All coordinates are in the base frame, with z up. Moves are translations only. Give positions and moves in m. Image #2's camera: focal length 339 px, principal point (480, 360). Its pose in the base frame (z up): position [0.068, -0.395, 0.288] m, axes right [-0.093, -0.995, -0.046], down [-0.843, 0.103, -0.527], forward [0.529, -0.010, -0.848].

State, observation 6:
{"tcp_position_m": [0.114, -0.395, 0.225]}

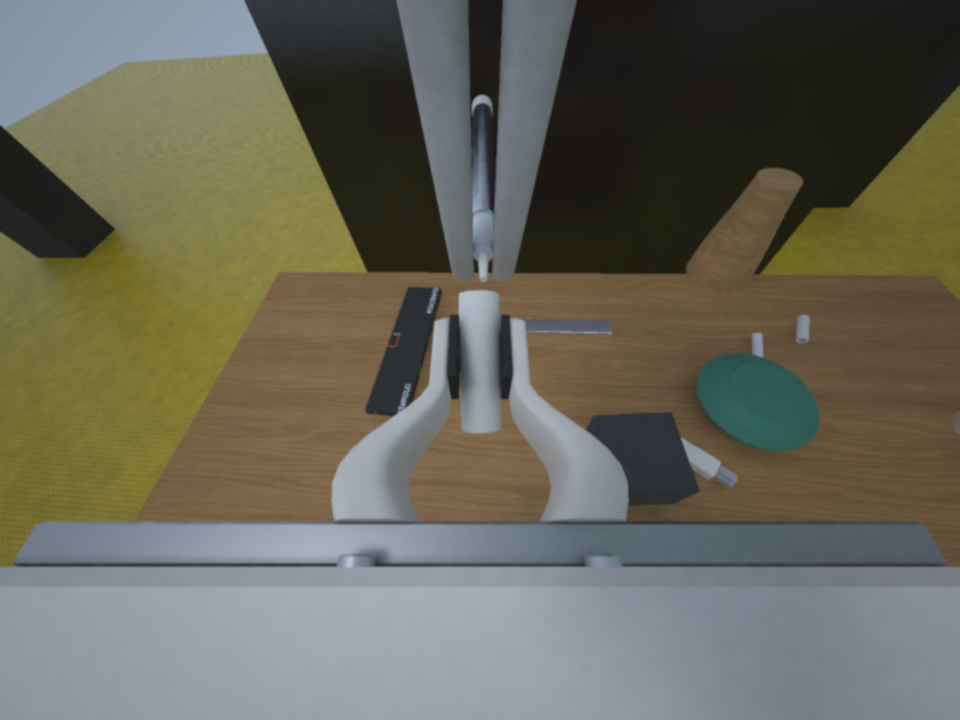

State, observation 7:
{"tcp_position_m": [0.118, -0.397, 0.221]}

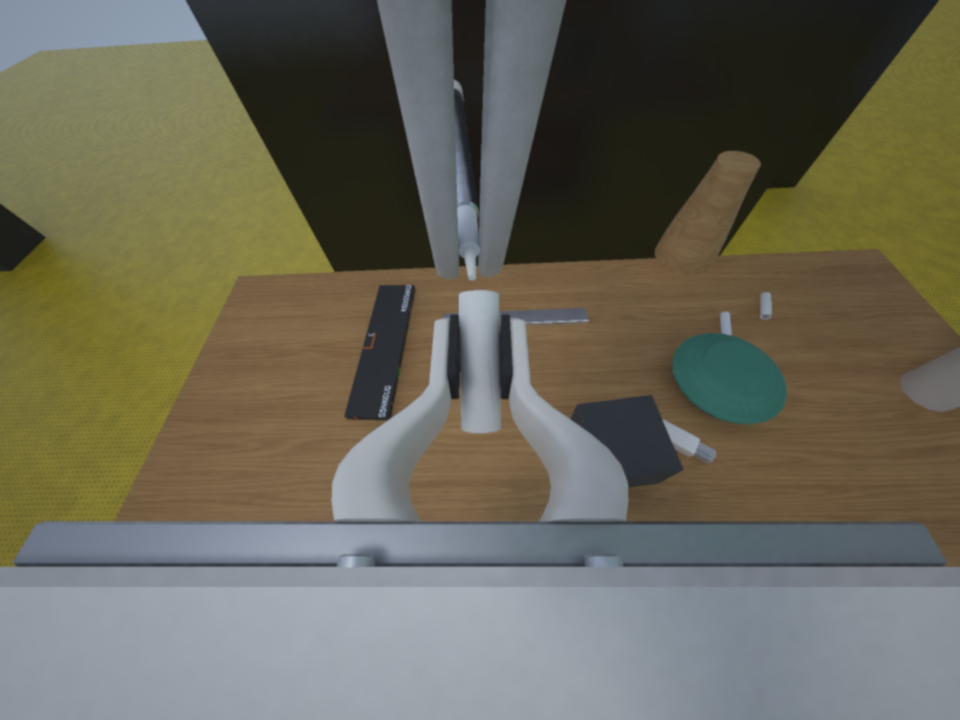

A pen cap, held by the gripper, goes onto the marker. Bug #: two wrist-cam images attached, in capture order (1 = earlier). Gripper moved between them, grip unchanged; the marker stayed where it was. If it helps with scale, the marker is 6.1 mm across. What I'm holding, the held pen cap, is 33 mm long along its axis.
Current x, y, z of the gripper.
[0.118, -0.397, 0.221]
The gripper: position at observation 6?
[0.114, -0.395, 0.225]
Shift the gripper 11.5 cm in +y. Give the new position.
[0.118, -0.282, 0.221]
